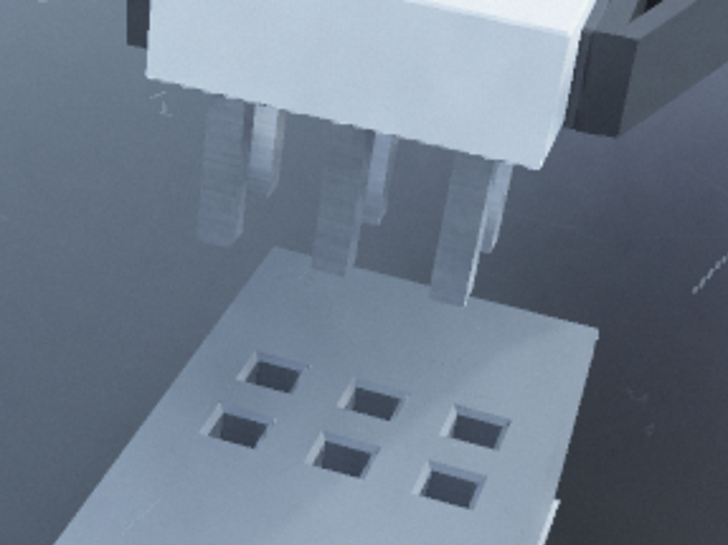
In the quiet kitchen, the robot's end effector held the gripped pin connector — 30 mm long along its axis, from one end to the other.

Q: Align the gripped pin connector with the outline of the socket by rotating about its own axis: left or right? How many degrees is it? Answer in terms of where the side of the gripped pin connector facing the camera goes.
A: 1 degree left
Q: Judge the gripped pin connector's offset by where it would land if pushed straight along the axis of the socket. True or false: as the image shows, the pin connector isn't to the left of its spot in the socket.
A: False
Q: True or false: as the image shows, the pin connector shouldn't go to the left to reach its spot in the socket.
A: True
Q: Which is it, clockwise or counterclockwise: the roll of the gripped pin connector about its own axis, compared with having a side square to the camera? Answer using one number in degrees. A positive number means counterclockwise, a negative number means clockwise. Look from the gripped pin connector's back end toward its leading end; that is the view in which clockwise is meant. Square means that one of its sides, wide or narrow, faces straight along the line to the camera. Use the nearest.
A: -12
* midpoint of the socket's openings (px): [358, 426]
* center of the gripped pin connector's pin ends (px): [349, 239]
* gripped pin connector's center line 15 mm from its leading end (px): [371, 99]
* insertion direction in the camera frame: [-0.09, 0.76, 0.65]
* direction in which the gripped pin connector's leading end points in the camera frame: [-0.09, 0.76, 0.64]
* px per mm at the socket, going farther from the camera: 5.1
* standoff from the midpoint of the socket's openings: 0.0227 m
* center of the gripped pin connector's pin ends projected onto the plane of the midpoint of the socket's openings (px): [321, 424]
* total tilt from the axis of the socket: 0 degrees
